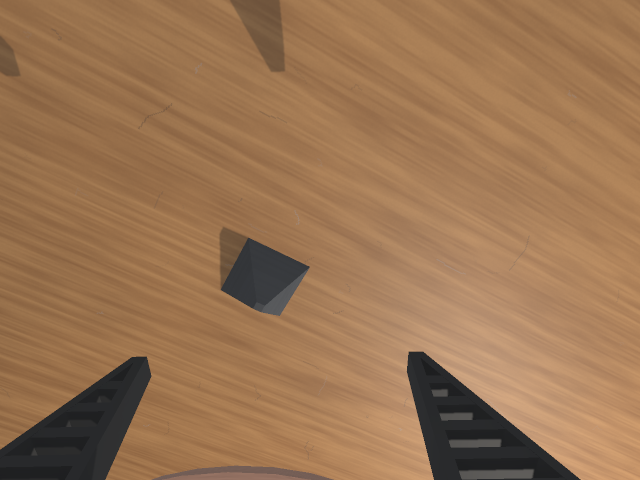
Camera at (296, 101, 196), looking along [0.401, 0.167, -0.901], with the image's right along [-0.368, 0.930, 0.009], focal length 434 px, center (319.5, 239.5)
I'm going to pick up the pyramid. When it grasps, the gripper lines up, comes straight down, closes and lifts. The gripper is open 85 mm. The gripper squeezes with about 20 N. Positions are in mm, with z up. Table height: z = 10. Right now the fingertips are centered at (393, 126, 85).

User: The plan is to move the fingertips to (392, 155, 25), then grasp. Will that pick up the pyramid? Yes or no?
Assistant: No

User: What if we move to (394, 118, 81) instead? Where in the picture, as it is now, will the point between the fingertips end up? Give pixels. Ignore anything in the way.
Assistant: (256, 351)
